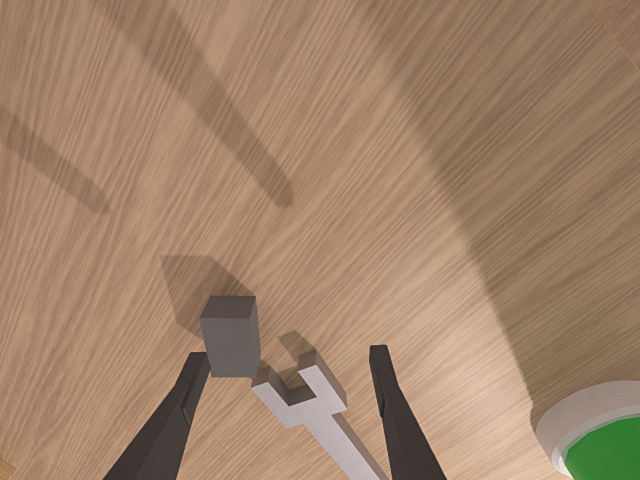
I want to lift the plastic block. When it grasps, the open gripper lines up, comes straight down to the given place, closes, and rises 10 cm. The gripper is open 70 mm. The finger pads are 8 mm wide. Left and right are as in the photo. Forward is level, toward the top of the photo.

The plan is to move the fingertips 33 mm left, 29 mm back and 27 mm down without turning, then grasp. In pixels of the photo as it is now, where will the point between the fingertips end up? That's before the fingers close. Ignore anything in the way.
[237, 356]

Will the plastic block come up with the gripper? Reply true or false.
true

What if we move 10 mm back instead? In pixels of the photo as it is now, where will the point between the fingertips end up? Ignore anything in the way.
[290, 371]

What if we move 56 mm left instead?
[160, 358]

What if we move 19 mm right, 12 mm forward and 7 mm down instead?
[331, 324]

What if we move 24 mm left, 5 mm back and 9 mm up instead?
[231, 383]

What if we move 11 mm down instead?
[290, 338]

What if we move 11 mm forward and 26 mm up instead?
[282, 393]

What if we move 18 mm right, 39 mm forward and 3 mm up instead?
[332, 287]
